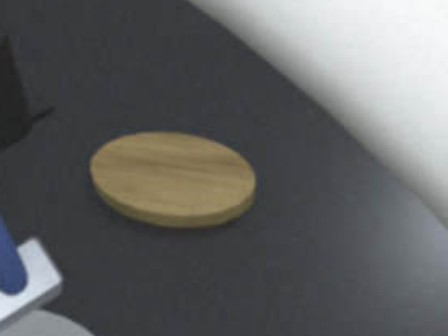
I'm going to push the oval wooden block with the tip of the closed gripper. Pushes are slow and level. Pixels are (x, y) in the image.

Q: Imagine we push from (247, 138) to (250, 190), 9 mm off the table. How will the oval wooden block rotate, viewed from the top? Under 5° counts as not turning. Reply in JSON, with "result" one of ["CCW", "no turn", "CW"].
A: {"result": "CW"}
